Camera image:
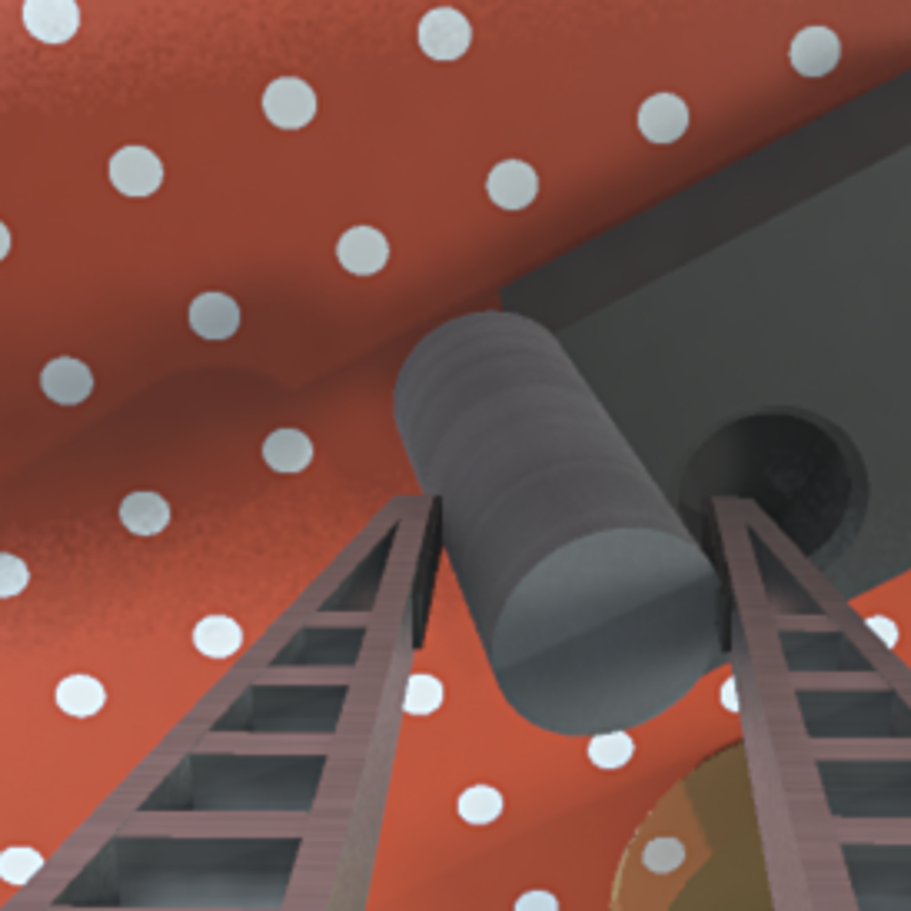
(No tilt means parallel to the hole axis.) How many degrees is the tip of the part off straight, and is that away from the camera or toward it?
7°, toward the camera

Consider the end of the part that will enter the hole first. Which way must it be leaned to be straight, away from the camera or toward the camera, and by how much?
Away from the camera, 7°

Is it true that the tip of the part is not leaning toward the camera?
No

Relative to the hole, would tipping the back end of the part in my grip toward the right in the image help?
No

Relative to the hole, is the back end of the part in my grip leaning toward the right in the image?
Yes

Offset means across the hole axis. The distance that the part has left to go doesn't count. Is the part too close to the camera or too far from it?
Too close

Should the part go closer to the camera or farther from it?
Farther

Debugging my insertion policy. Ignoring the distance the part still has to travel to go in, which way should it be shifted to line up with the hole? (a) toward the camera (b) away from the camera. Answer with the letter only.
b

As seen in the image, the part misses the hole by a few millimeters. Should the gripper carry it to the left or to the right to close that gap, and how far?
To the right, 30.8 mm
